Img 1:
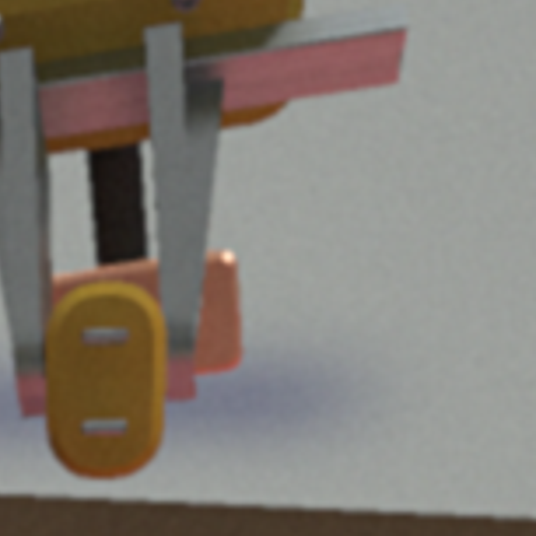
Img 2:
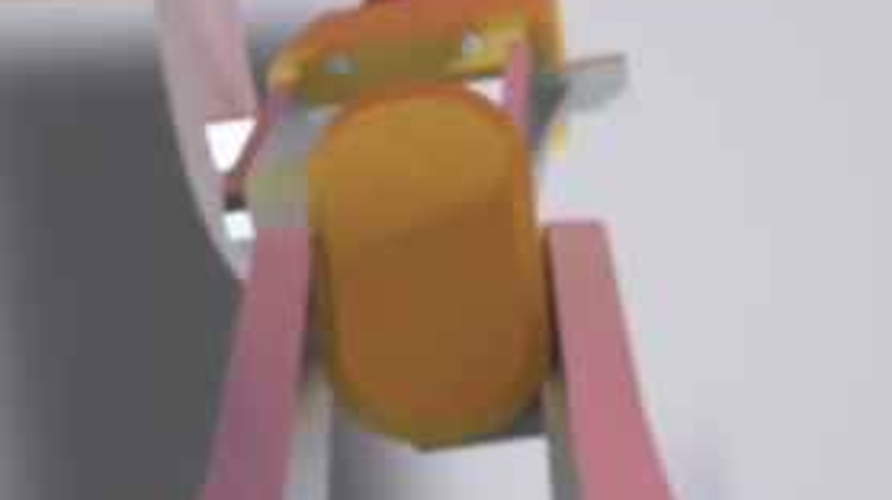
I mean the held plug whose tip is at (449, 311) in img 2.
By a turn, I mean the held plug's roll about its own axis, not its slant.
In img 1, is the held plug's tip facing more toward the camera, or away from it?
toward

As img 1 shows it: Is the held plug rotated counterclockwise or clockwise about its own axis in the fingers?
clockwise

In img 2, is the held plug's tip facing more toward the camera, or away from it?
away
